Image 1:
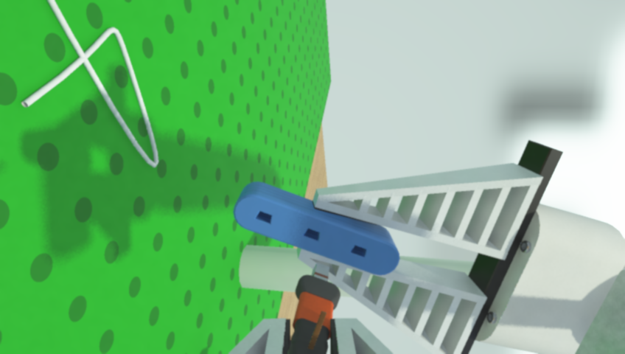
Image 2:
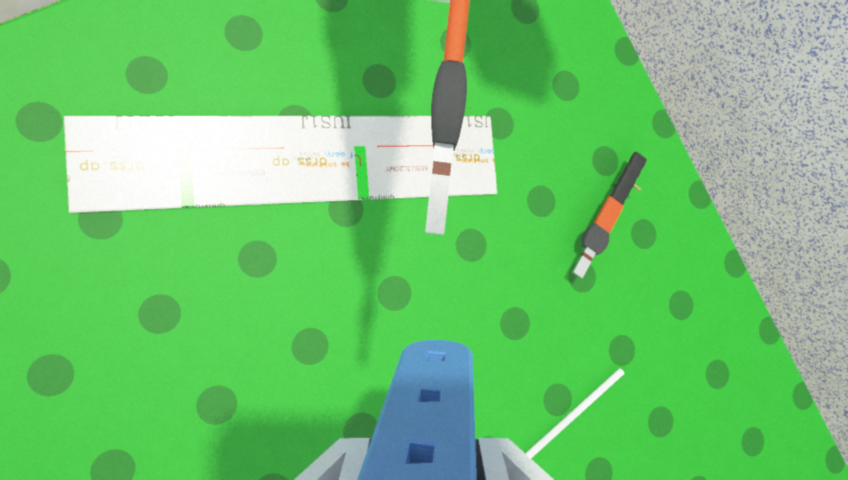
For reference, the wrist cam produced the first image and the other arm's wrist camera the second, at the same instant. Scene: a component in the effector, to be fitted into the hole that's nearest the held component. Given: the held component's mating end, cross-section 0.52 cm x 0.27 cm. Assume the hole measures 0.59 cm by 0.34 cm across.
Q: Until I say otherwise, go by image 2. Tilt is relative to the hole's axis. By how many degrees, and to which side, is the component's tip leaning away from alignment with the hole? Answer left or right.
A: 6 degrees, left
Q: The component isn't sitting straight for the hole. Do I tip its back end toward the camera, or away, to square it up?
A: Toward
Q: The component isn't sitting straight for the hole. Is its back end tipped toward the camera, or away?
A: Away
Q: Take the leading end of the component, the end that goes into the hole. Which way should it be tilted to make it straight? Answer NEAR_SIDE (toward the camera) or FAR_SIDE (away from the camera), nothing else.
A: FAR_SIDE
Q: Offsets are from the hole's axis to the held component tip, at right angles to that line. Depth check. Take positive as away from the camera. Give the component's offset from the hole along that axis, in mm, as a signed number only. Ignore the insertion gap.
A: -2.7
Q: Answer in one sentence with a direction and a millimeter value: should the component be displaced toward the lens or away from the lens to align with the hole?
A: It should be displaced 2.7 mm away from the lens.
